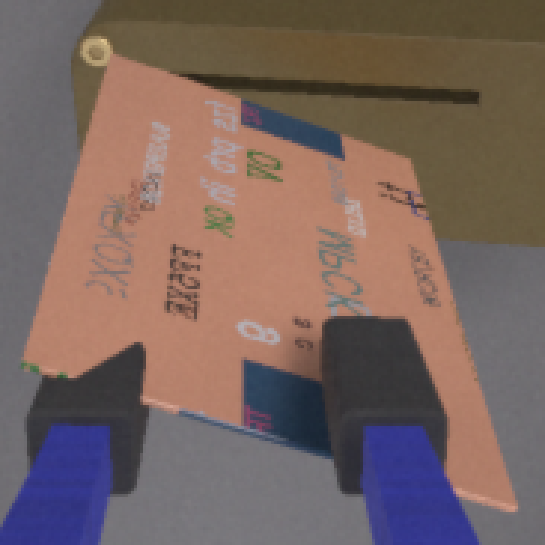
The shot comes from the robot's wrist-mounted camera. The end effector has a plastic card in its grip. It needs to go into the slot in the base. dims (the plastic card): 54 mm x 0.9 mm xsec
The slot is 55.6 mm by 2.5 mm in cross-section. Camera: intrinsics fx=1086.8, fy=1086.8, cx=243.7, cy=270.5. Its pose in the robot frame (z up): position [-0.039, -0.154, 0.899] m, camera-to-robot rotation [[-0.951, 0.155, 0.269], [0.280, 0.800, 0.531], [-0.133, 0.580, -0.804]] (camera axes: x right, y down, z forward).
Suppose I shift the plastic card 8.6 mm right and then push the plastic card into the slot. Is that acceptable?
No. Swing the plastic card's tail end 6.9 deg left and 5.8 deg farther from the camera, pivoting on its tip. Roll it 20.5 deg counterclockwise, as seen from its tail end. Then make that move, and guide it straight in.

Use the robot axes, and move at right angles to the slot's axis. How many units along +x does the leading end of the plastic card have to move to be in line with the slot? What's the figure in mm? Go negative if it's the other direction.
-7.9

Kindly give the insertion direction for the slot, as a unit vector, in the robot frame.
[0.00, 0.00, -1.00]

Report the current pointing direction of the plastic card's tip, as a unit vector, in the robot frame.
[0.15, 0.04, -0.99]

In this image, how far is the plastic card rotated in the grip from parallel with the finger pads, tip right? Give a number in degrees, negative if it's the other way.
0.0

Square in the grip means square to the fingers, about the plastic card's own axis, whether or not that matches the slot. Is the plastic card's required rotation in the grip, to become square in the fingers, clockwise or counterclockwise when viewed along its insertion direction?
Counterclockwise

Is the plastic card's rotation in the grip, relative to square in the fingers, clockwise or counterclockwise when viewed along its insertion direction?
Clockwise

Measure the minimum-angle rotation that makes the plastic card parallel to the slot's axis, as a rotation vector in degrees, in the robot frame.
[-2, 9, 0]
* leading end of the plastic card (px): (263, 109)
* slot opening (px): (318, 89)
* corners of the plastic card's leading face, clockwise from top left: (119, 55), (402, 155), (400, 160), (117, 60)
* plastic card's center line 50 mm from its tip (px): (271, 260)
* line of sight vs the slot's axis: 26.5 deg
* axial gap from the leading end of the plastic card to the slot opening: 10.6 mm
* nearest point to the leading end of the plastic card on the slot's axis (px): (314, 117)
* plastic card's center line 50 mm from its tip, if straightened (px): (219, 283)
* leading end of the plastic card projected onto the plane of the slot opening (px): (270, 81)
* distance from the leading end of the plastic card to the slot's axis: 8.6 mm
